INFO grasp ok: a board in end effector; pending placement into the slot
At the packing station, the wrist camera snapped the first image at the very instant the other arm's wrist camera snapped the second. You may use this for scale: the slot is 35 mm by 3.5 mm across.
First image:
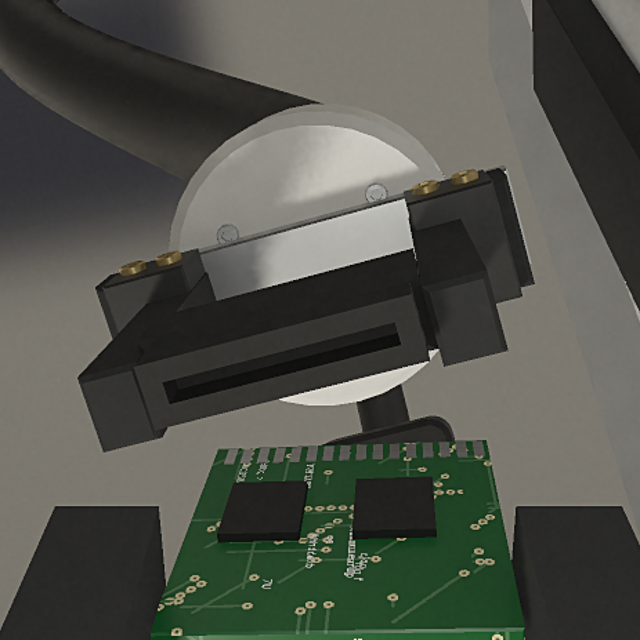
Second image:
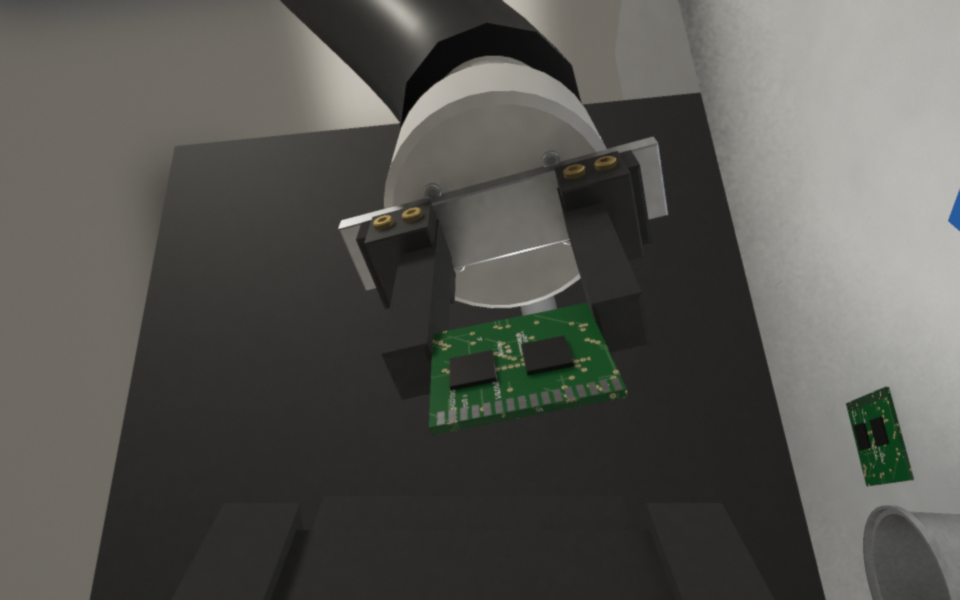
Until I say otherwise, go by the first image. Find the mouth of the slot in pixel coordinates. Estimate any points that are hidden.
(280, 364)
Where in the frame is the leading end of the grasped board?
(350, 449)
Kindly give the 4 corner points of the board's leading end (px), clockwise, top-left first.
(218, 448), (486, 439), (486, 451), (219, 460)
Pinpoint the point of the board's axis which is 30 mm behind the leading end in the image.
(335, 611)
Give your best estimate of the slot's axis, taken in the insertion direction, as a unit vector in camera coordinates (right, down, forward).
[0.07, -0.18, 0.98]
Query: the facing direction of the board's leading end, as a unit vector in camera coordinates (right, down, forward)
[0.08, -0.25, 0.96]
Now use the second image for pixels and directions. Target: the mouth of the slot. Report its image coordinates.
(472, 525)
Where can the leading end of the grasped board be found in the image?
(527, 413)
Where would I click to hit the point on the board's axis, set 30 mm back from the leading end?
(511, 329)
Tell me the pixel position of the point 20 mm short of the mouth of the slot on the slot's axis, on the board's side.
(472, 445)
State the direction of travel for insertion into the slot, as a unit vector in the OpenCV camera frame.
[0.00, 0.36, -0.93]
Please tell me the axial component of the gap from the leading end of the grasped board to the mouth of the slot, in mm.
18.6 mm
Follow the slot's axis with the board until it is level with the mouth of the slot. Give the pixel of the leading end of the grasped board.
(538, 483)
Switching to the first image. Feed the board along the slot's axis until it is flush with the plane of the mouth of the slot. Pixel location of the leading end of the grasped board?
(354, 394)
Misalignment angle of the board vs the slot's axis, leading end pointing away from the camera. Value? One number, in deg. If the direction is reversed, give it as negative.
-4
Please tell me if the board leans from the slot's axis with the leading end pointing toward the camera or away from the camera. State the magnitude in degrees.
Toward, 4°
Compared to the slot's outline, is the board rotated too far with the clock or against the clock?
with
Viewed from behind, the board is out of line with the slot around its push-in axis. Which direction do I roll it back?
Counterclockwise
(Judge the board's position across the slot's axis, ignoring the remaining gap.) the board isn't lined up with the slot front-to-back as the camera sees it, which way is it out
back, away from the camera
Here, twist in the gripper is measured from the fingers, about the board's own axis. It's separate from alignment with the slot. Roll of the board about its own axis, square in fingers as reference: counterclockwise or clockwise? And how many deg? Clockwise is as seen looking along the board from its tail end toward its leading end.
Counterclockwise, 4°
